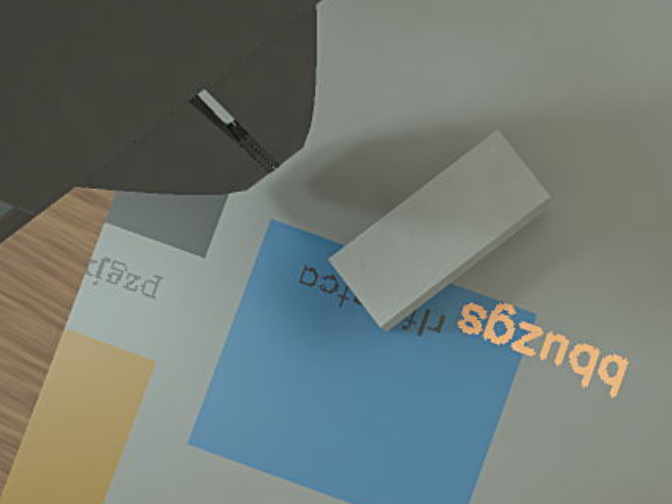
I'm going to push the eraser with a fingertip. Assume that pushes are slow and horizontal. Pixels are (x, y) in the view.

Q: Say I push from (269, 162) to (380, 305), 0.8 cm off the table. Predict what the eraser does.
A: It slides, and turns counterclockwise by about 30° (seen from above).
